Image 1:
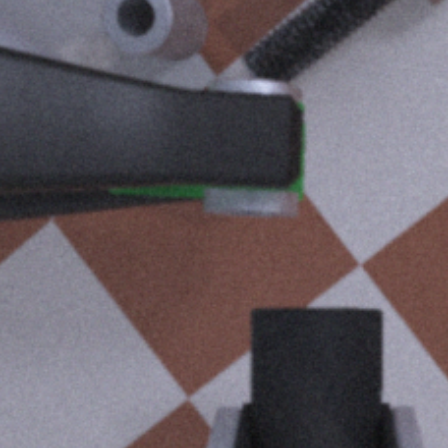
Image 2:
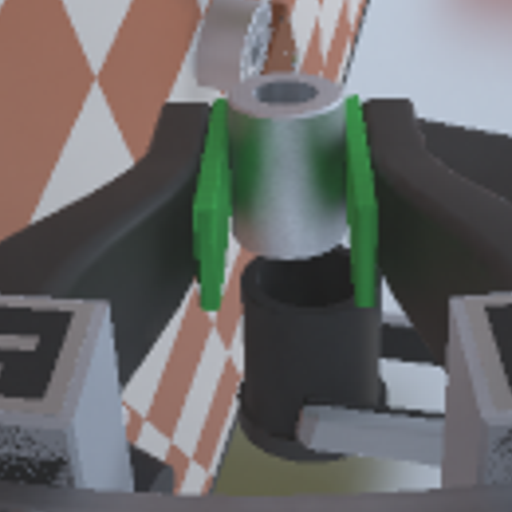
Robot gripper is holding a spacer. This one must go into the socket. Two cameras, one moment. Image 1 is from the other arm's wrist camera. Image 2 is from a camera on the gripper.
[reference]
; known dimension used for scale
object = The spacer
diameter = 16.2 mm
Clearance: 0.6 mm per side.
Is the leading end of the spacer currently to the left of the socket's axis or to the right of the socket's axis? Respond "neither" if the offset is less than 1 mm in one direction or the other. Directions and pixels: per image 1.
Left

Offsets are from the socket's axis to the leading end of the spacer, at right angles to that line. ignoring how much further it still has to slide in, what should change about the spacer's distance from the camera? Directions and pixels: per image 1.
make it closer

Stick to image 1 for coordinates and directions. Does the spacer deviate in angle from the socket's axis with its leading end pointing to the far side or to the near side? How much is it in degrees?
Near side, 1 degree

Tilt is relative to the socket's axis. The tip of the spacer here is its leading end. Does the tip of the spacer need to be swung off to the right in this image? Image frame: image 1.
Yes.
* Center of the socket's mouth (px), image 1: (317, 309)
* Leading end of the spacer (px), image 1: (250, 213)
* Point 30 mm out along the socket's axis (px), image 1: (319, 133)
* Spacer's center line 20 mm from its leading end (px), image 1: (255, 98)
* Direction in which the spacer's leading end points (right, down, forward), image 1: [-0.04, 1.00, -0.01]
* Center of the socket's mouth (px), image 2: (311, 276)
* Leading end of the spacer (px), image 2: (289, 230)
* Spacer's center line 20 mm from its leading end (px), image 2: (285, 105)
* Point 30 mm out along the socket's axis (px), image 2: (309, 113)
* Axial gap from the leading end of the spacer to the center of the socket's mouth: 1.6 cm
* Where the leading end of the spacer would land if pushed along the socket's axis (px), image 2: (291, 319)
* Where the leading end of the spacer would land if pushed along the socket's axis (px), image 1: (249, 308)

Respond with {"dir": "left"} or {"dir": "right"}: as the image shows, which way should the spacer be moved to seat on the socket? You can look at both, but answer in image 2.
{"dir": "right"}

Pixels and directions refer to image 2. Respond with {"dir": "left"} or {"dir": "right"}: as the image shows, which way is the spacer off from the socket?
{"dir": "left"}
